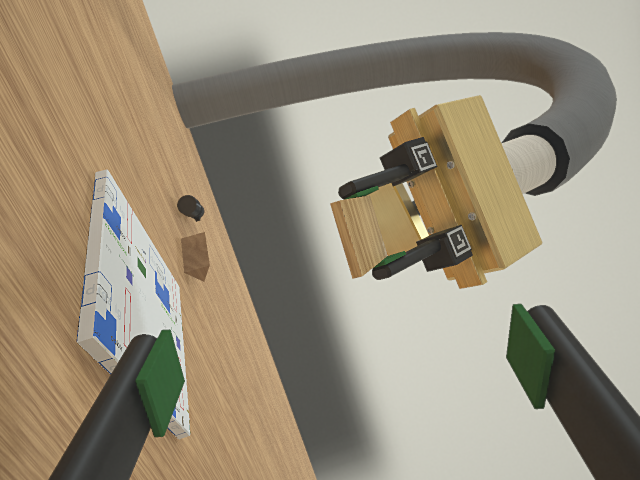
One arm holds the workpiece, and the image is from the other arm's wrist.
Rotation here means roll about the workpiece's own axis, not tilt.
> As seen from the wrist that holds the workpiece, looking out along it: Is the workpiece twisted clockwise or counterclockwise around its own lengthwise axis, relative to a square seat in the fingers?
Counterclockwise
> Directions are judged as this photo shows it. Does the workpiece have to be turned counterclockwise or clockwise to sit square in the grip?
Counterclockwise
